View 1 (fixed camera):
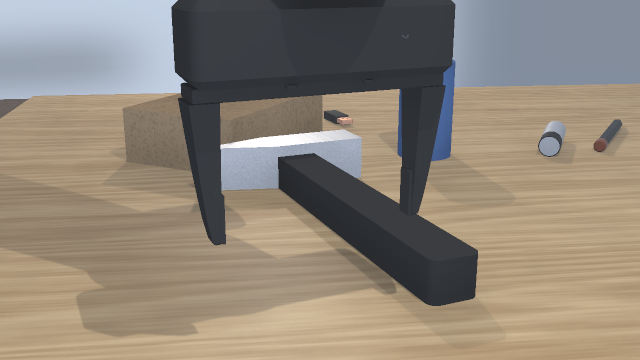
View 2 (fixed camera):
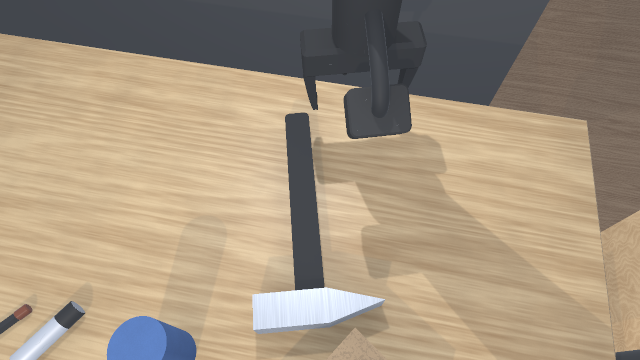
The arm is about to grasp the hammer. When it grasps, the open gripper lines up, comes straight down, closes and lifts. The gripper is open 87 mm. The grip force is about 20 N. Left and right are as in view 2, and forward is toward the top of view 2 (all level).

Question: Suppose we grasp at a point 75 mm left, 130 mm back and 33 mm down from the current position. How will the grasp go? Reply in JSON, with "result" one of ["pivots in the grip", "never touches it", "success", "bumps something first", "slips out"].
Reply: {"result": "pivots in the grip"}
